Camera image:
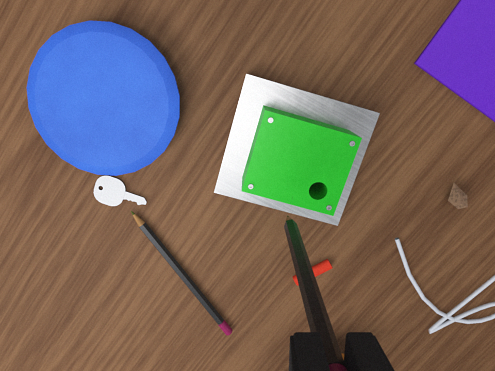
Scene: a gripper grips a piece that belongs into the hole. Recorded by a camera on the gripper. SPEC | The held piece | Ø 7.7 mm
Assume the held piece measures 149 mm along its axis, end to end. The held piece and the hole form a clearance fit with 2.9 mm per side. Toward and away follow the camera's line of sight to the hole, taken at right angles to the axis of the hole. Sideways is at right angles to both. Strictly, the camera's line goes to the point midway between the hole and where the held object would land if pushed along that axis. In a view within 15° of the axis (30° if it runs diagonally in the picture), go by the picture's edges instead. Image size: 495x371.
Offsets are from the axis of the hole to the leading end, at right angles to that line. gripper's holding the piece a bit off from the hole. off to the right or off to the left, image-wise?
to the left

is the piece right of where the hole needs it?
no
